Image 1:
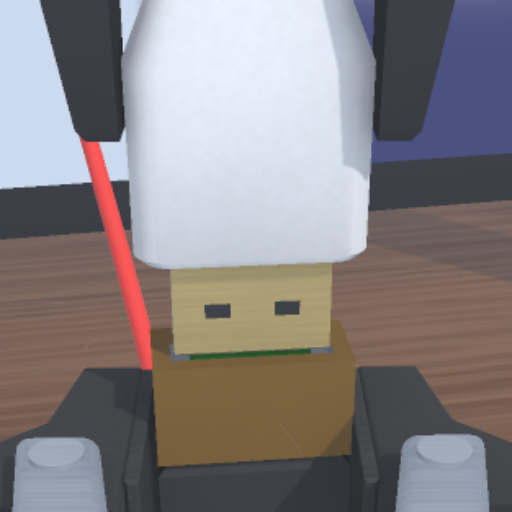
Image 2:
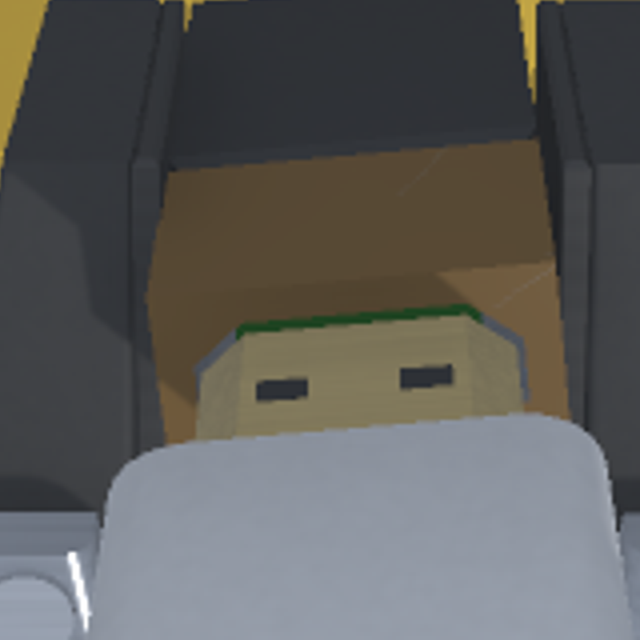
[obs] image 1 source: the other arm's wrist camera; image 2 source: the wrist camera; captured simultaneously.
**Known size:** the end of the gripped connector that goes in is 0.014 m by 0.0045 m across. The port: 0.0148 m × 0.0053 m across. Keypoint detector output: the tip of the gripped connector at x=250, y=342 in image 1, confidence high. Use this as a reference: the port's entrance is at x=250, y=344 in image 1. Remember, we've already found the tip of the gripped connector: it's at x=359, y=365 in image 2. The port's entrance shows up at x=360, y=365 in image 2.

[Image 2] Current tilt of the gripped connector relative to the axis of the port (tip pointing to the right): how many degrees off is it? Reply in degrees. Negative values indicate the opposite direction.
0
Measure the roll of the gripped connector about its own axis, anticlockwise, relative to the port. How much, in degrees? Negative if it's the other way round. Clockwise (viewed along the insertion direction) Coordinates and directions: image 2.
0
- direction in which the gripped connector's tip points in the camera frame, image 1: [0.00, 0.85, 0.52]
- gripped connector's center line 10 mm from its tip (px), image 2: x=359, y=524
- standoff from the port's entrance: 0.02 cm
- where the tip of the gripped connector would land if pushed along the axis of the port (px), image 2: x=359, y=363
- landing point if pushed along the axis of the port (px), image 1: x=250, y=343
